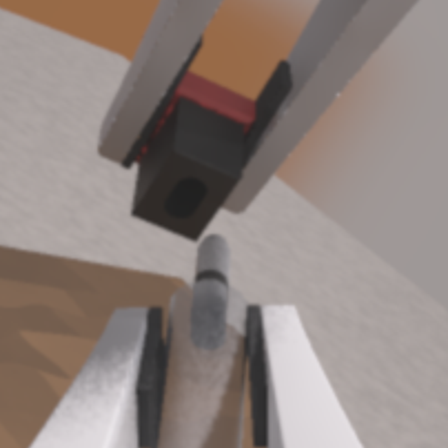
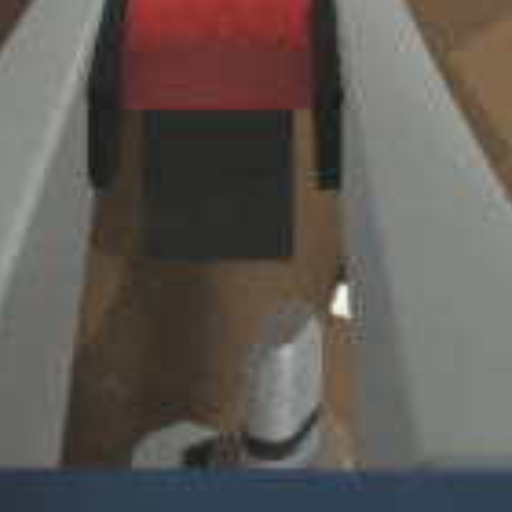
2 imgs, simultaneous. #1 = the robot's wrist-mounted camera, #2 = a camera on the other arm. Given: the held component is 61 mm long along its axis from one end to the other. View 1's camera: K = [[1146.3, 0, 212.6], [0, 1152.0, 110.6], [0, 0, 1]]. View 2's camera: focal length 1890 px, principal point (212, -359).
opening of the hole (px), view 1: (185, 198)
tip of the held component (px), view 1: (215, 250)
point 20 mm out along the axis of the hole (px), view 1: (177, 276)
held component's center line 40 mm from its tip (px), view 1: (197, 439)
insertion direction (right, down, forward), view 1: [0.05, -0.59, 0.80]
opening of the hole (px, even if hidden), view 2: (221, 206)
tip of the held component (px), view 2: (283, 322)
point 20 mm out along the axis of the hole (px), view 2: (223, 381)
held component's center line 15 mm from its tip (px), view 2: (281, 450)
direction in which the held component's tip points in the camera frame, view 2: [0.01, -0.95, -0.30]
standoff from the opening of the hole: 12.0 mm
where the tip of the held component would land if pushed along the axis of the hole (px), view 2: (283, 215)
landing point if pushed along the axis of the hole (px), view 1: (217, 205)

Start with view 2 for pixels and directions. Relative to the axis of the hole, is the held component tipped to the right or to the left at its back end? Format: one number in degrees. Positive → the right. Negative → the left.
-1

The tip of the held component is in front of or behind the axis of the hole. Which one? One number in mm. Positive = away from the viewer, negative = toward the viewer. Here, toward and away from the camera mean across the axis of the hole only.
-1.6

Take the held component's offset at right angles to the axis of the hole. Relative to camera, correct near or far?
Far

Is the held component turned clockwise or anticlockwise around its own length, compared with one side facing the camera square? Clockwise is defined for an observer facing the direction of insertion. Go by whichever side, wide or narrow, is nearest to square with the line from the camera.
anticlockwise

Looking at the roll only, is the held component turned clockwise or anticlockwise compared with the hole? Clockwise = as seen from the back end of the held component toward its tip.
anticlockwise

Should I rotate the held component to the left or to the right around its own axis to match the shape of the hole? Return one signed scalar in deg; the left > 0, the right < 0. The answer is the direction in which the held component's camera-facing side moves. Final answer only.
-29
